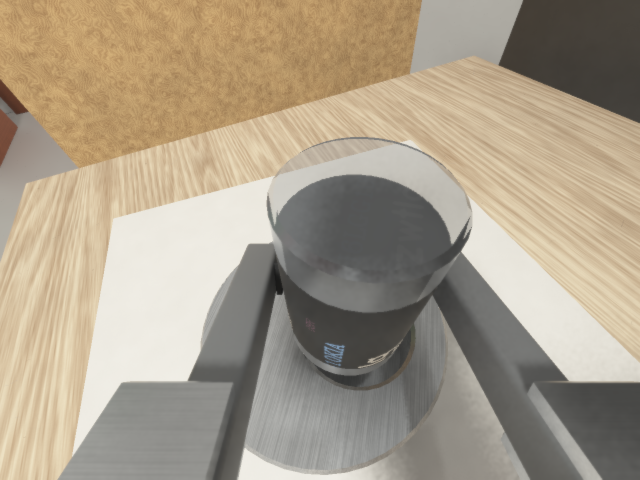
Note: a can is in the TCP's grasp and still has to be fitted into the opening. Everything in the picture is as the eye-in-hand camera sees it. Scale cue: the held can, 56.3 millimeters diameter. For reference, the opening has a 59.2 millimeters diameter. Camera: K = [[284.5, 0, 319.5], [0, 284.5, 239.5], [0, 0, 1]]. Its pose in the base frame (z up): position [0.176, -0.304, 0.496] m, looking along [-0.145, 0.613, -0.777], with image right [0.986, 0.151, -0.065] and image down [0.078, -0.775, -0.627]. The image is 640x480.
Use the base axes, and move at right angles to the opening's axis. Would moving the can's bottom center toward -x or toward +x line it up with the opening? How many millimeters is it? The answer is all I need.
+x, 5 mm
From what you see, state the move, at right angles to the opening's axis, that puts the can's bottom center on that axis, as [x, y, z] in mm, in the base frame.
[5.4, 0.8, 0.0]
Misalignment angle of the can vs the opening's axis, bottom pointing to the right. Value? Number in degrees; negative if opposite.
-4
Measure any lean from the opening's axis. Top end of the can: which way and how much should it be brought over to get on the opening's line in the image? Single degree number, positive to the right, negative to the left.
-4°
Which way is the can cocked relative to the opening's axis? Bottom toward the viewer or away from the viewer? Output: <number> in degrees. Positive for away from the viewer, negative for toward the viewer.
0
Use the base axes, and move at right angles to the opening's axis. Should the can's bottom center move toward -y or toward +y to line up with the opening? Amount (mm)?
+y, 1 mm
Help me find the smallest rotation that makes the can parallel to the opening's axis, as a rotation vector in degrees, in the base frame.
[0, -4, 0]
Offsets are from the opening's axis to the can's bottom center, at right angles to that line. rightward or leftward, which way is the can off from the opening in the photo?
leftward
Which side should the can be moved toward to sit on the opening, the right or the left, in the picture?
right
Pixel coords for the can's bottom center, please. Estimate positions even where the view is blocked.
(345, 317)
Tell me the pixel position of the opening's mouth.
(355, 326)
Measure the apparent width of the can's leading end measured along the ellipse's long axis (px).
104 px
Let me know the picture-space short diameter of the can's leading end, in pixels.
96 px
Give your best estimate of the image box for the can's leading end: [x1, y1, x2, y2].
[295, 273, 397, 371]
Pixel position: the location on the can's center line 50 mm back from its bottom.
(355, 263)
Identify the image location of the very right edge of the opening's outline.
(411, 331)
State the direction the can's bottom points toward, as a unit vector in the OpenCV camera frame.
[0.00, 0.62, 0.78]
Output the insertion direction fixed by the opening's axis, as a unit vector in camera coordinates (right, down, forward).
[0.06, 0.63, 0.78]
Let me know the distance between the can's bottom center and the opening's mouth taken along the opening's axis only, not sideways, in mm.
12 mm
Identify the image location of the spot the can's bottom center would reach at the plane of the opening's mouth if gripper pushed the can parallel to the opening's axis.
(345, 326)
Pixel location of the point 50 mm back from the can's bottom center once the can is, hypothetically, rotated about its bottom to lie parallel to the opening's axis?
(346, 262)
